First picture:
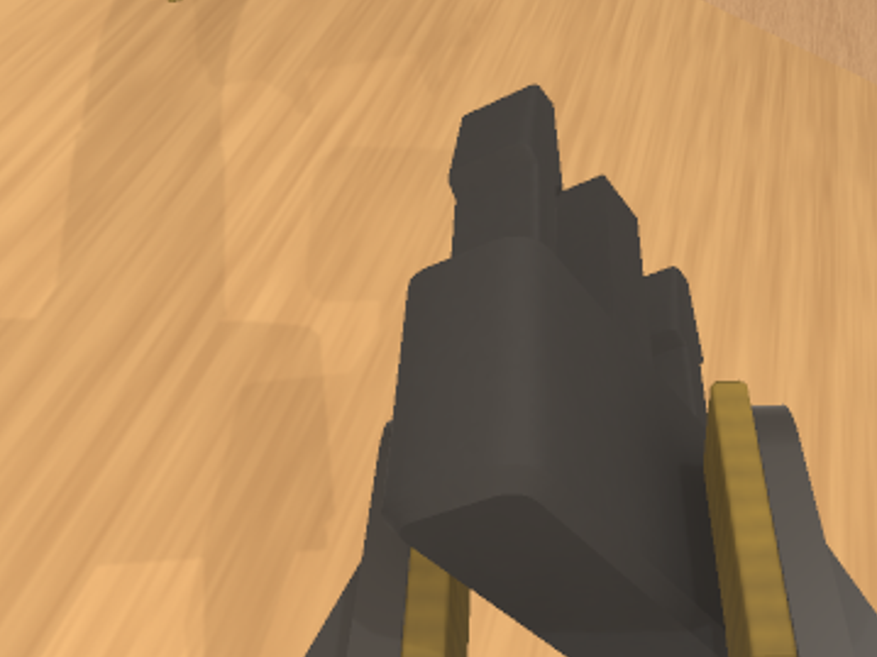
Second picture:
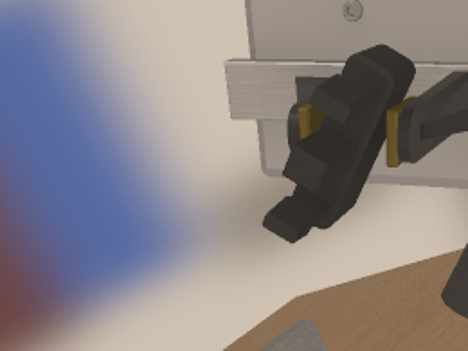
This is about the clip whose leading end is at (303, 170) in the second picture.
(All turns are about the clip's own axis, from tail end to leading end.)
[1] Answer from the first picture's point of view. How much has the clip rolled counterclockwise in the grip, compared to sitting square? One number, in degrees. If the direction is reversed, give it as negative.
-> 27
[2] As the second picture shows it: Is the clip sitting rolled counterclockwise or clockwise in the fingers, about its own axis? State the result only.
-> Clockwise
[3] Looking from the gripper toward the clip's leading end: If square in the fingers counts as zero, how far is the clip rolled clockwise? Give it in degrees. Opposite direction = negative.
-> -27
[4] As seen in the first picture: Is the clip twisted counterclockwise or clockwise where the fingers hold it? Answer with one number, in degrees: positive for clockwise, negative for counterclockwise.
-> -27
